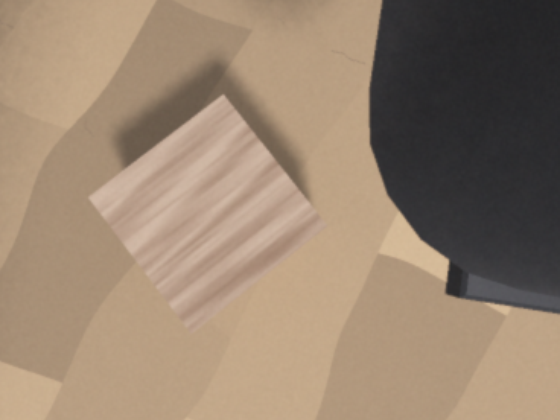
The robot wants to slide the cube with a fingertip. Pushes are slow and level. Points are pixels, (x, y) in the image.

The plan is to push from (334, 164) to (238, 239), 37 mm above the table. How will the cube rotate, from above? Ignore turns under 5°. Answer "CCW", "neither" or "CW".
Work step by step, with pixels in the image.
In the image, it goes mostly left.
The center of mass is at (218, 216).
The push's line passes below the center of mass.
Pushing left, below the center of mass, turns it clockwise.
Answer: CW
